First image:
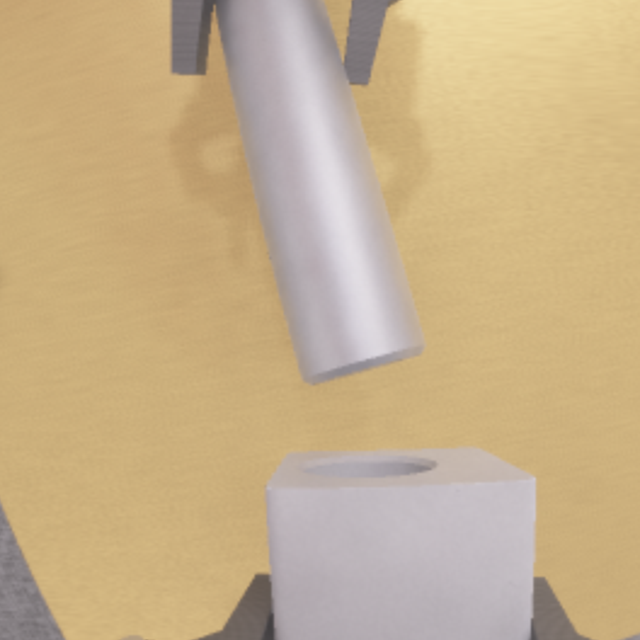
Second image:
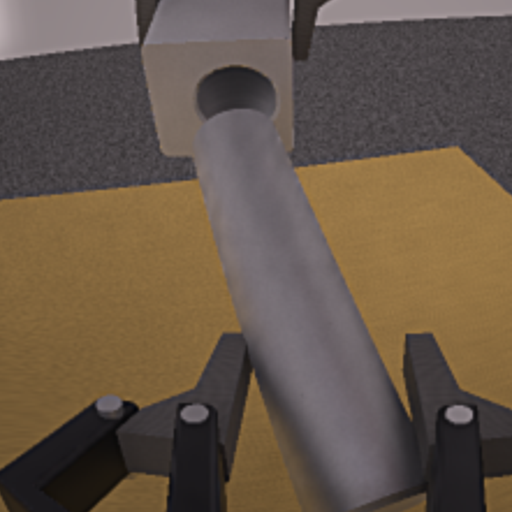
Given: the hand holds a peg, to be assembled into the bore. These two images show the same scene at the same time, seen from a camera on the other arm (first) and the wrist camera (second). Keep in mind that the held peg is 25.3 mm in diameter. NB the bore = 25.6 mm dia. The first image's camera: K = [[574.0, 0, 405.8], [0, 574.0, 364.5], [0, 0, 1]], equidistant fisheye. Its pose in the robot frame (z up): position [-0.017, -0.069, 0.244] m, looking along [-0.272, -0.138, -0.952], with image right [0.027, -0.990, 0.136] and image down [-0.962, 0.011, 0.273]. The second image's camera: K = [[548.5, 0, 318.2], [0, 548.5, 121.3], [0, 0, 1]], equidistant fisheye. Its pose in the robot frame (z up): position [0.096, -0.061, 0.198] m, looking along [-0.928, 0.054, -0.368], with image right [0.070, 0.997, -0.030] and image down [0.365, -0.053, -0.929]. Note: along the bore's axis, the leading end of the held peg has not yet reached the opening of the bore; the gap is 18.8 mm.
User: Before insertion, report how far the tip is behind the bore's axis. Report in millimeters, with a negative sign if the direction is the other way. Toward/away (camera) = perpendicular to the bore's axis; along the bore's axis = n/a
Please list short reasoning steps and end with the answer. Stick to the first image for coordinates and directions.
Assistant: The first image: tip at [366, 369], bore at [367, 465]
The second image: tip at [234, 140], bore at [236, 102]
Let g be the gap along the axis, d the offset away from the first image's camera, and s the offset to the right in the first image
s ≈ 0.0 mm
In the first image it looks 18.6 mm out along the axis: 0.99 g + 0.16 d = 18.6
In the second image it looks 11.1 mm out along the axis: 0.59 g + 0.8 d + 0.07 s = 11.1
Solving: g = 18.8 mm, d = 0.0 mm
So: 0.0

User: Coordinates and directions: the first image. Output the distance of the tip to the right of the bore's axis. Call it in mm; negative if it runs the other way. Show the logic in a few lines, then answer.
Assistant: Tip at [366, 369], bore at [367, 465]
Gap along the axis ≈ 18.8 mm
Pushed straight in, it lands at [367, 465]
Its miss has a component of 0.0 px to the right
Scale that way ≈ 5.06 px/mm
Offset = 0.0 / 5.06 = 0.0 mm
So: 0.0

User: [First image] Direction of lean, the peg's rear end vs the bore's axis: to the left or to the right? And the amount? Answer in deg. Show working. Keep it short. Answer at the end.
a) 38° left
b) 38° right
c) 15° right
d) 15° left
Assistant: Tip at [366, 369]
50 mm back along its center line: [303, 140]
If it were straight, that would be at [365, 130]
The difference has a component of 61.9 px to the left
At about 4.76 px/mm, that's 61.9 / 4.76 = 13.0 mm
Its rear end leans asin(13.0 / 50) = 15° that way, so its tip points to the right
So: d

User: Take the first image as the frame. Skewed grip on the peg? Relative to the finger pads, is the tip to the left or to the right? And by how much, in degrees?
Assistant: 20° right
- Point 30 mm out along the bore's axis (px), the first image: [365, 313]
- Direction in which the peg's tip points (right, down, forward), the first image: [0.27, 0.96, -0.01]
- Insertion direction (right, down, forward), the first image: [0.01, 1.00, -0.02]
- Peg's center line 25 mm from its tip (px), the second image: [255, 203]
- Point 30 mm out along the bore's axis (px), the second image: [232, 167]
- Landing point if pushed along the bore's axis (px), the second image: [236, 102]
